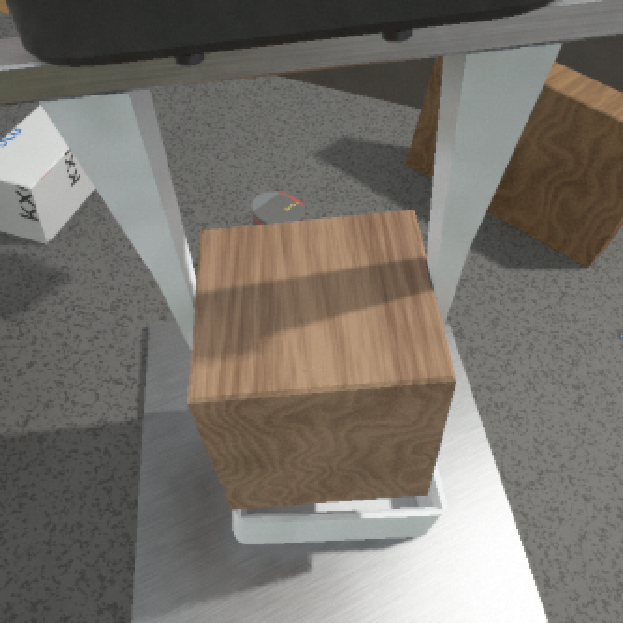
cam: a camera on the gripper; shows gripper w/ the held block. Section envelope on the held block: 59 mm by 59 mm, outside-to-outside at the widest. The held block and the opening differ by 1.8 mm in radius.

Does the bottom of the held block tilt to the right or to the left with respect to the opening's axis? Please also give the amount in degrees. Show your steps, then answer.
Bottom at (322, 422)
50 mm back along its center line: (313, 314)
If it were straight, that would be at (352, 313)
The difference has a component of 36.3 px to the left
At about 3.9 px/mm, that's 36.3 / 3.9 = 9.3 mm
Its back end leans asin(9.3 / 50) = 11° that way, so its bottom points to the right
Answer: 11° right
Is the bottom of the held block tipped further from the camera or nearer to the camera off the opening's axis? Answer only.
further
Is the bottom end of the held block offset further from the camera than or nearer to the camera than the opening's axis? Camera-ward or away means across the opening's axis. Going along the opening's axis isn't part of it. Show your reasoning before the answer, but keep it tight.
Bottom at (322, 422), opening at (331, 427)
Gap along the axis ≈ 12.4 mm
Pushed straight in, it lands at (317, 442)
Its miss has a component of 18.1 px nearer to the camera
Scale that way ≈ 2.35 px/mm
Offset = 18.1 / 2.35 = 7.7 mm
Answer: nearer
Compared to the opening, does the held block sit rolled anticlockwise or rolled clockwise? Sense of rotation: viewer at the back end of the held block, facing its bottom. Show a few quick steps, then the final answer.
Across its bottom, its midline runs from (236, 429) to (409, 415)
Matched to the opening, that would run from (236, 433) to (409, 411)
So it's rolled about 3° clockwise
Answer: clockwise
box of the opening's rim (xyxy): [239, 360, 435, 511]
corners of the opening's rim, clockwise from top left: (239, 360), (399, 360), (435, 504), (247, 511)
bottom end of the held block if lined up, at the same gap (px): (337, 407)
